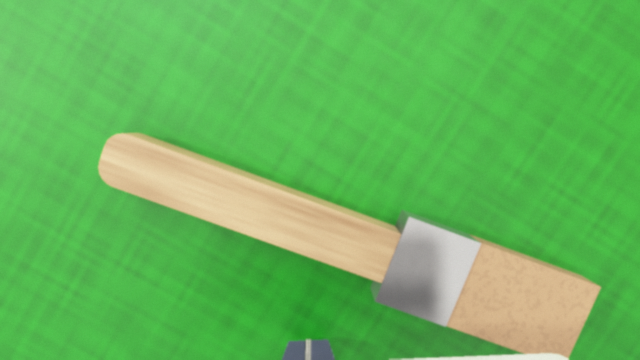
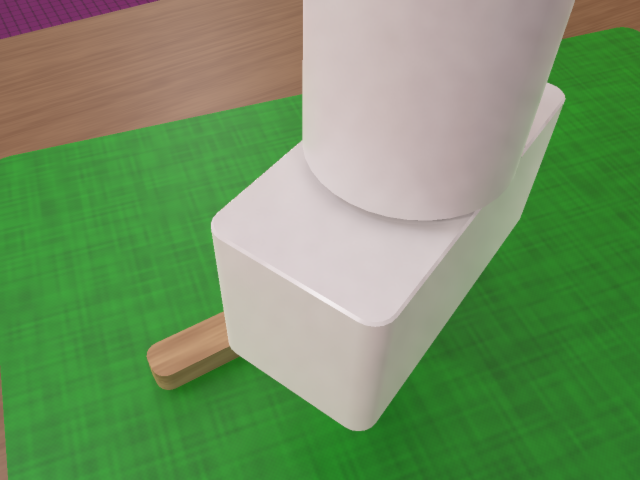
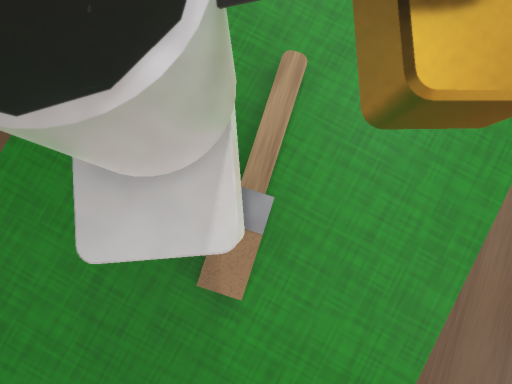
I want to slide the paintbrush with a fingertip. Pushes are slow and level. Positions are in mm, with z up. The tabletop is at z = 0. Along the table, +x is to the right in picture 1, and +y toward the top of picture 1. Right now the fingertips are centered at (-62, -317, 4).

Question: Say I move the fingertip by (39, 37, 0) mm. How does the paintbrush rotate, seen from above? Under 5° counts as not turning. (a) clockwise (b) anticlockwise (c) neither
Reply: b
